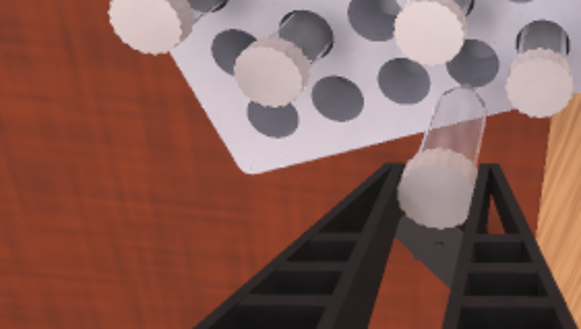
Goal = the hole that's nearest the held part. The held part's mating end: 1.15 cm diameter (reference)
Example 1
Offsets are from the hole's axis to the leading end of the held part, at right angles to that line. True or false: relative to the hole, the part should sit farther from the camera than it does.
False
